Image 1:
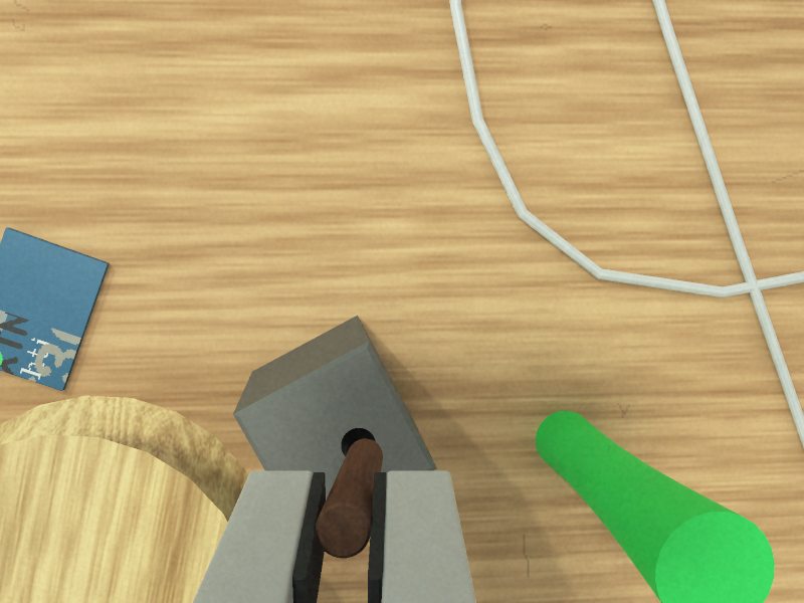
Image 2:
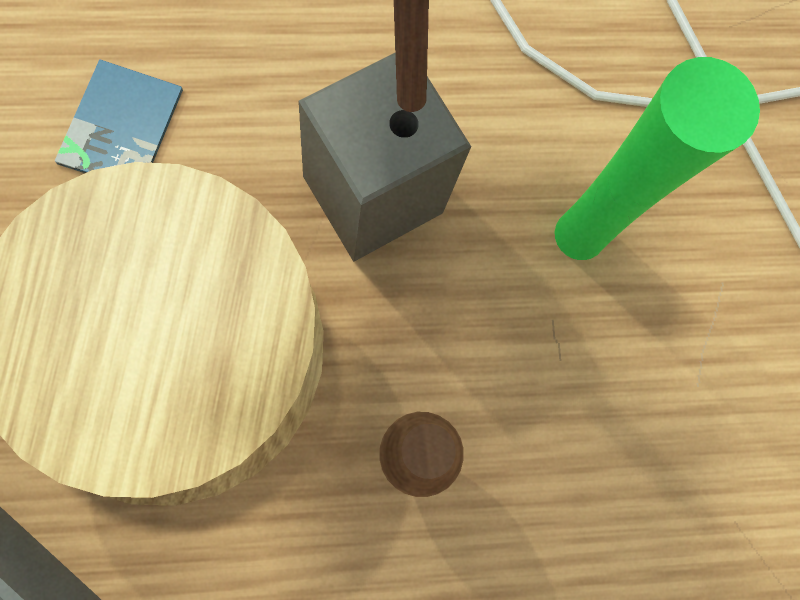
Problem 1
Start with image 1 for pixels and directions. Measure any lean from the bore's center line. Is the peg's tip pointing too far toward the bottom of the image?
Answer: Yes

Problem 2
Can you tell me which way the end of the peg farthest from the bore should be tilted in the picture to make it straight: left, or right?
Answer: Right

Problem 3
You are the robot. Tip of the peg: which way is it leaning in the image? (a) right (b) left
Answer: a

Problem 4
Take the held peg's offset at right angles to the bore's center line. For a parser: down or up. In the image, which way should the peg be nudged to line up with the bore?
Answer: down

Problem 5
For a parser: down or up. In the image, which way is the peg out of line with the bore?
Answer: up

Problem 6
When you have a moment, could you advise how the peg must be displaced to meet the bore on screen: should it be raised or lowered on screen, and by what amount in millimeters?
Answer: Lowered, 0.7 mm

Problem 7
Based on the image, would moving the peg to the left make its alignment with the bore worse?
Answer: No

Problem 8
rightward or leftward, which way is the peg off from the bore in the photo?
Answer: rightward
